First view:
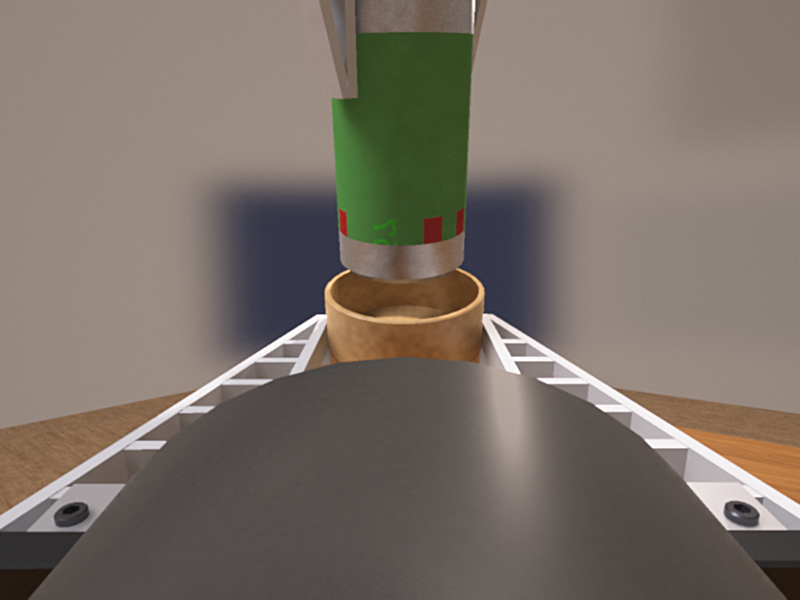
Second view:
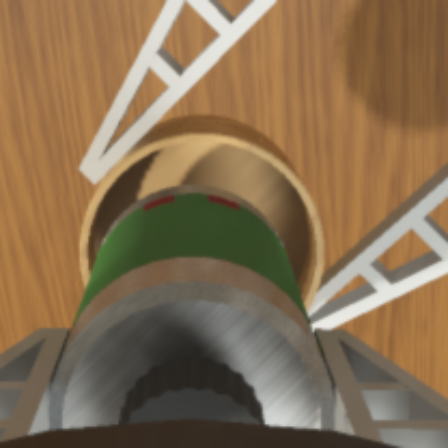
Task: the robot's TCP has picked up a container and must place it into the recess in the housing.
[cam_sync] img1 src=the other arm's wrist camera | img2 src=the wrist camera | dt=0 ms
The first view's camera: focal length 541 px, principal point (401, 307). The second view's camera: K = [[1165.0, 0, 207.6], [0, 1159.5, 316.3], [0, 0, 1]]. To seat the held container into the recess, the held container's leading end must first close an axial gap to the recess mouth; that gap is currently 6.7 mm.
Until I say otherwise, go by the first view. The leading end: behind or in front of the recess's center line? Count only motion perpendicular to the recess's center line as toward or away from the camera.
behind
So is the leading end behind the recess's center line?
yes
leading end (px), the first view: (402, 262)
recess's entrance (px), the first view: (404, 287)
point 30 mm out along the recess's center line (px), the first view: (404, 189)
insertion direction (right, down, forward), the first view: [0.01, 0.91, 0.42]
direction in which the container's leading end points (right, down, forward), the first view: [0.01, 0.91, 0.42]
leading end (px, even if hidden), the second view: (192, 278)
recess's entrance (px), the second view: (202, 255)
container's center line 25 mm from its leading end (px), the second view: (192, 313)
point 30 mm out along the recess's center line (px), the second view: (203, 294)
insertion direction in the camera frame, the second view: [-0.01, -0.27, 0.96]
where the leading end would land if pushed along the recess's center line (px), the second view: (192, 270)
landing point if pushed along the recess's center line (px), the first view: (402, 283)
